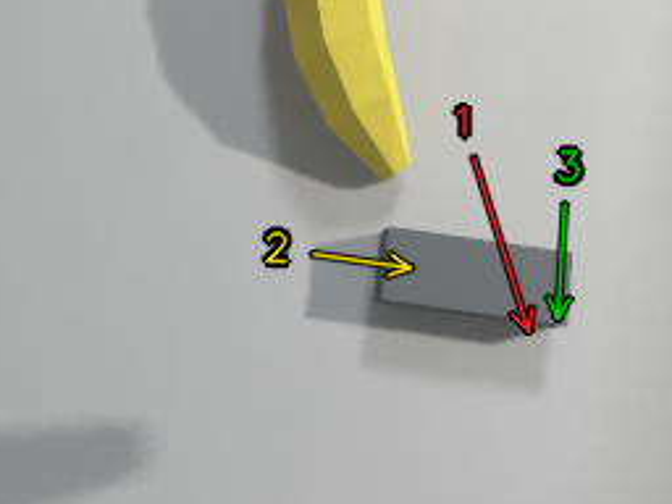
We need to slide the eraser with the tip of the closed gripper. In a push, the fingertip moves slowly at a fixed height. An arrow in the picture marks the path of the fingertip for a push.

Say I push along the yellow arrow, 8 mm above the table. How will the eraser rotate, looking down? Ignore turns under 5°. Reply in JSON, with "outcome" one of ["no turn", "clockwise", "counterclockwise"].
{"outcome": "no turn"}
